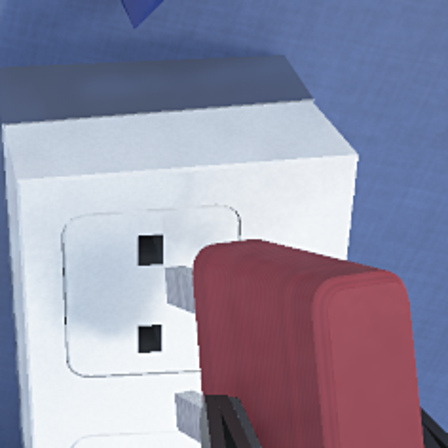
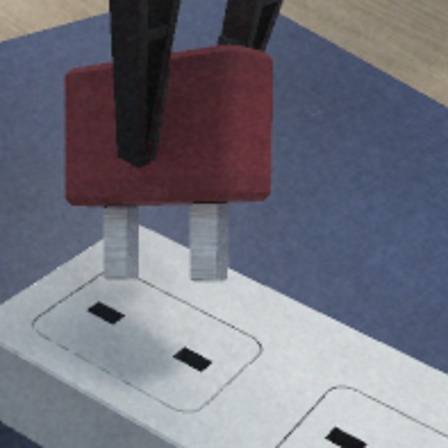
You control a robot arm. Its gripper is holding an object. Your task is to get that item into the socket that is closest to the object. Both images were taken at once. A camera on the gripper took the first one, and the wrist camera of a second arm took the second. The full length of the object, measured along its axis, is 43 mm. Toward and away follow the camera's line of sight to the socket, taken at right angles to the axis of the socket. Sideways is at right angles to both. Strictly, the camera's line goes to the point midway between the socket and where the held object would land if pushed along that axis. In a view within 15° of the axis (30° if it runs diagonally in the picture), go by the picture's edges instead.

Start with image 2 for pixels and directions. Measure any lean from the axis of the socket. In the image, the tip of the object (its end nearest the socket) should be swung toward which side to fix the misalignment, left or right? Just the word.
left

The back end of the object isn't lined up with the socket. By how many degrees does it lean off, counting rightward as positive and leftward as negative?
-12.2°

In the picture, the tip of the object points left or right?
right

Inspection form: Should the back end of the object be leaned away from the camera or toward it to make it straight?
The back end should be leaned 31.7° toward the camera.

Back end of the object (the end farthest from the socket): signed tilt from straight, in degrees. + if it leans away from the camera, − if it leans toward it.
31.7°

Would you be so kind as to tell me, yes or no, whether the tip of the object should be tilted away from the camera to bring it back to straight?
Yes

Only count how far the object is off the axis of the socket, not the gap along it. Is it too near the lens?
No
